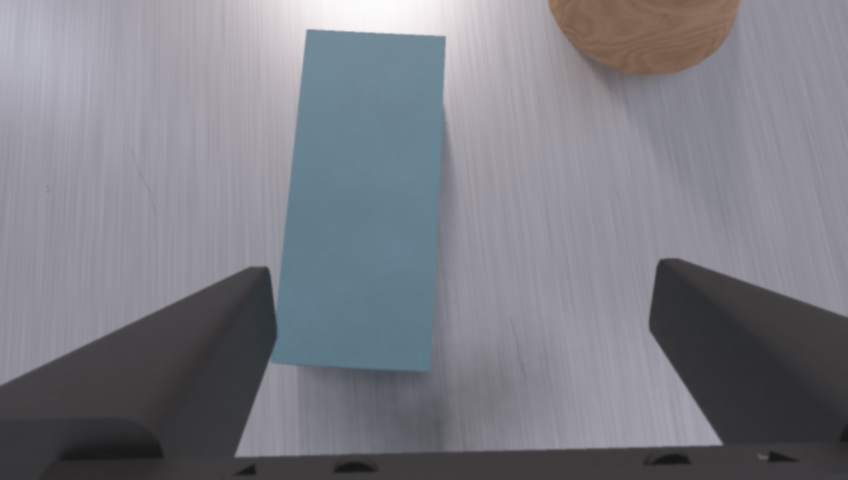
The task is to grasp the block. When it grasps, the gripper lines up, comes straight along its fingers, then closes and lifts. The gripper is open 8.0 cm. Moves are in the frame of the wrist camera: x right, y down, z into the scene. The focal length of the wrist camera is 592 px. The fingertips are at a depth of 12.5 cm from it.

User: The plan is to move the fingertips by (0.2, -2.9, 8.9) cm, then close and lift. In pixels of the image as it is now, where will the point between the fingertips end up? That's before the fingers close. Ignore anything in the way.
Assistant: (452, 194)

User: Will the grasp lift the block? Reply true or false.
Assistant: false
